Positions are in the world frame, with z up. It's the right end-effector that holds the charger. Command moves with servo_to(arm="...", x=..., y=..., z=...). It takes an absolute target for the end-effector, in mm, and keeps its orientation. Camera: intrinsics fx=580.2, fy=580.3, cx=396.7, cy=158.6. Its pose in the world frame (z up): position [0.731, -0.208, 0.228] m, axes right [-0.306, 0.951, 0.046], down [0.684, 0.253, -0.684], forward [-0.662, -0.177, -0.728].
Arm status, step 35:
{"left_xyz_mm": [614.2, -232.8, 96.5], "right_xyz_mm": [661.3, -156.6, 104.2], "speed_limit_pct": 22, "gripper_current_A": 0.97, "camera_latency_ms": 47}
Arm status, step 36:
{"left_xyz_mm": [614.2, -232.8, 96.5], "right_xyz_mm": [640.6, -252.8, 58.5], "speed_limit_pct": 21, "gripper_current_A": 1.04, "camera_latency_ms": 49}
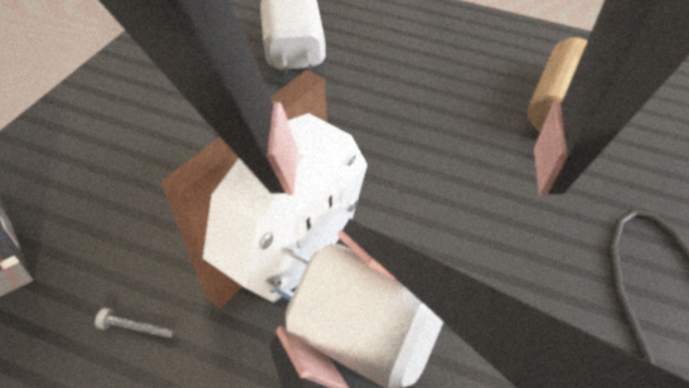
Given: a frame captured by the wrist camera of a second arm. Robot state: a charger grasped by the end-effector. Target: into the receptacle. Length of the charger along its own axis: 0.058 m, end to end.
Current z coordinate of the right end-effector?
58.5 mm
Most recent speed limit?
21%
